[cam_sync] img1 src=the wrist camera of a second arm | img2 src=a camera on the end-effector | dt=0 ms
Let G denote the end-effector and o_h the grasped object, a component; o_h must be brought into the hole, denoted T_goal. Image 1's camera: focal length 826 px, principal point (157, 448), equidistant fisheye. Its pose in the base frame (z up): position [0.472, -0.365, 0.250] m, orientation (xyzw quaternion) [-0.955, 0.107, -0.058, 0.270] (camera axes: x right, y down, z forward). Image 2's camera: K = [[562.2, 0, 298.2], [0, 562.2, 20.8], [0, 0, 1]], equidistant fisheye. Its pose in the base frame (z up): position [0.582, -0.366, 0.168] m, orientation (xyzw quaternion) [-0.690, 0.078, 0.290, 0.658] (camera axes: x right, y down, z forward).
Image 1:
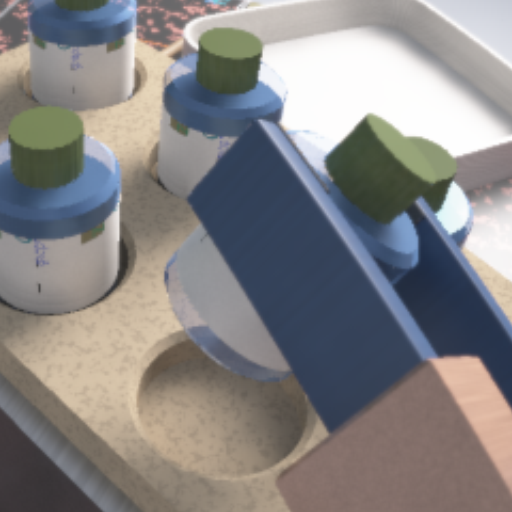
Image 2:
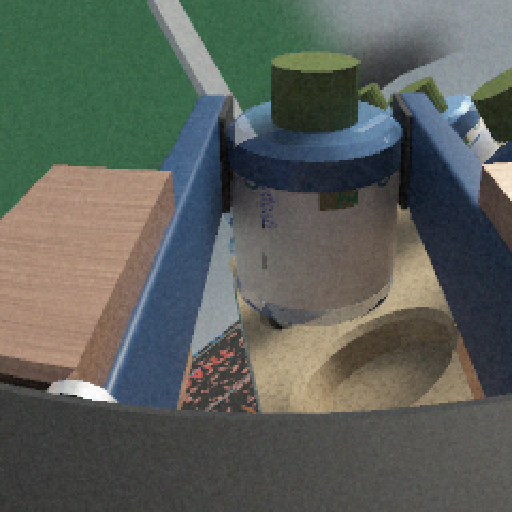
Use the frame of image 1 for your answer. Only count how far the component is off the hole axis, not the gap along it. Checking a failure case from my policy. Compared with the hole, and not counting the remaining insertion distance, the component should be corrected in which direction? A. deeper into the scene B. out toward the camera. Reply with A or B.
B

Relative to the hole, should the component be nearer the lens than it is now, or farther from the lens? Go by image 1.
Nearer

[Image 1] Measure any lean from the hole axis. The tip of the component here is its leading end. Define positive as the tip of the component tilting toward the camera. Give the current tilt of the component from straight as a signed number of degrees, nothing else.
13

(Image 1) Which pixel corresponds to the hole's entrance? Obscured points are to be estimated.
(223, 397)

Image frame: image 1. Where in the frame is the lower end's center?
(227, 318)

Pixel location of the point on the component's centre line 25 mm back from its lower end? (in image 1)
(304, 242)

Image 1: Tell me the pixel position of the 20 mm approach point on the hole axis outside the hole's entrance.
(234, 343)

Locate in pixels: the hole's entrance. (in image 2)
(370, 367)

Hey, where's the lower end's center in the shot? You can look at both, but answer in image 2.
(314, 284)

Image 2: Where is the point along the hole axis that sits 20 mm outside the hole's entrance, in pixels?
(329, 307)

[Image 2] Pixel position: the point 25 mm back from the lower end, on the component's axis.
(314, 189)

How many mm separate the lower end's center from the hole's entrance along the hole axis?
26 mm

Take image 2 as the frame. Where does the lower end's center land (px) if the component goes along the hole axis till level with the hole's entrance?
(366, 362)

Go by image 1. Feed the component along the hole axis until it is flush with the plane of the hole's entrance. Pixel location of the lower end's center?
(214, 389)

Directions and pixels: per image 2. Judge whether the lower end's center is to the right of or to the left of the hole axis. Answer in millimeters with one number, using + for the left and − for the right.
0
